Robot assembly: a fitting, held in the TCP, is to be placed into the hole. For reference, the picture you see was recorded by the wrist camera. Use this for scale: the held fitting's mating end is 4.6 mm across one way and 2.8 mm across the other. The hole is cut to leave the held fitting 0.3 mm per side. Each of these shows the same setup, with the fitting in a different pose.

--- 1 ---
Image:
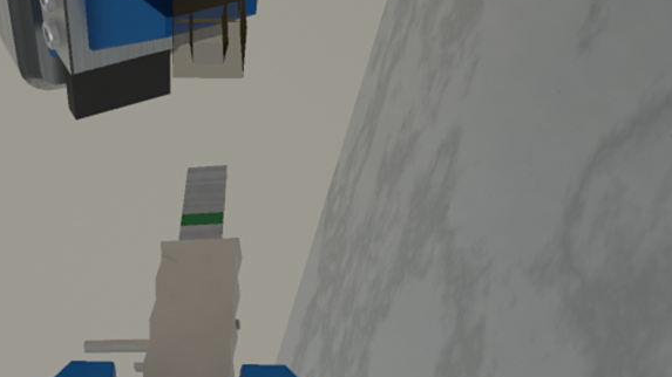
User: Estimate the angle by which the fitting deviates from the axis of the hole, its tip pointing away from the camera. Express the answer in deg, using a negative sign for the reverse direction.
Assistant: 0

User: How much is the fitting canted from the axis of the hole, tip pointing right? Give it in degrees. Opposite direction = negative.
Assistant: 5

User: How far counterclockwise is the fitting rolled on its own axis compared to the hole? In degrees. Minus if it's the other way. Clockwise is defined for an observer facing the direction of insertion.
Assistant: 10

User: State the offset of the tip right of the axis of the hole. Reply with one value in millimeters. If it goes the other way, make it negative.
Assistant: -0.3

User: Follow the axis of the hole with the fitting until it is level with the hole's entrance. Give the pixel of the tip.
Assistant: (206,53)

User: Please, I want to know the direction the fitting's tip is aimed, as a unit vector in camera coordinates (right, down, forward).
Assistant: [0.13, -0.75, 0.65]

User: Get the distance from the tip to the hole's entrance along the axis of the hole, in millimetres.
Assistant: 24.5 mm

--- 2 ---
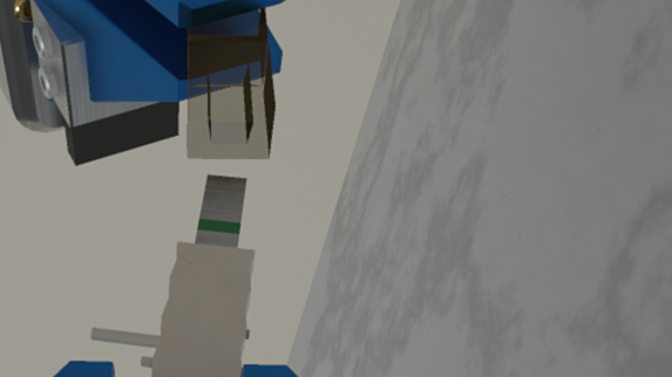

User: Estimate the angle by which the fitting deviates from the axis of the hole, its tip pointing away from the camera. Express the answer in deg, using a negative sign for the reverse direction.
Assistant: 4

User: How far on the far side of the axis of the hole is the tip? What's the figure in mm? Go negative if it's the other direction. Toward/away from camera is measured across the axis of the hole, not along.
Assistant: 3.9

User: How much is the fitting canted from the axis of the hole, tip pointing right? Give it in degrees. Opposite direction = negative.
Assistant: 7

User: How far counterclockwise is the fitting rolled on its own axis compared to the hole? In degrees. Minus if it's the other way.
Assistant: 0

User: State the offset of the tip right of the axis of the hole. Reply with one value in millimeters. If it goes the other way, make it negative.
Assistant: -0.6

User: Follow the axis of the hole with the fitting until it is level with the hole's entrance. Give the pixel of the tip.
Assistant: (225,158)

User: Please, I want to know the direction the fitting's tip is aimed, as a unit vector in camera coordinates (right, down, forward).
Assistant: [0.18, -0.72, 0.68]

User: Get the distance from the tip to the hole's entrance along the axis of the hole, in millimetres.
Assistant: 4.6 mm

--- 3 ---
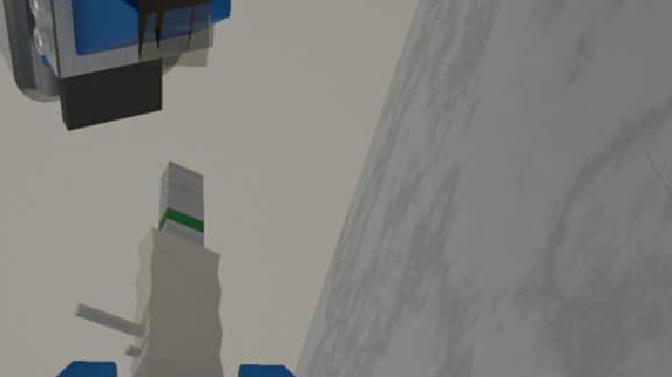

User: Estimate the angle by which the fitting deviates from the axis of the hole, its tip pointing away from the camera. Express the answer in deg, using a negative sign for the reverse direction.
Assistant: -4

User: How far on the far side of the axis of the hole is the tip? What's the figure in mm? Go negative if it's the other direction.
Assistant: 0.9

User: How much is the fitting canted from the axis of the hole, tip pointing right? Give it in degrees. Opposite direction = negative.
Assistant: -3

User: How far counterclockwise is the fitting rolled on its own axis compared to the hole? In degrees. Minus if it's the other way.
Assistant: -29

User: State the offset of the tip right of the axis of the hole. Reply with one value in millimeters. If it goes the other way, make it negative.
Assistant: 2.8

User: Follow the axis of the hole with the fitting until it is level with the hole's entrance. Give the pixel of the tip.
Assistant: (192,48)

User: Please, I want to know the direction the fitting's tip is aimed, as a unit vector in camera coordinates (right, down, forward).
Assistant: [0.04, -0.75, 0.66]

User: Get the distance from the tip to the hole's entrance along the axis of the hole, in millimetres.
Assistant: 29.2 mm
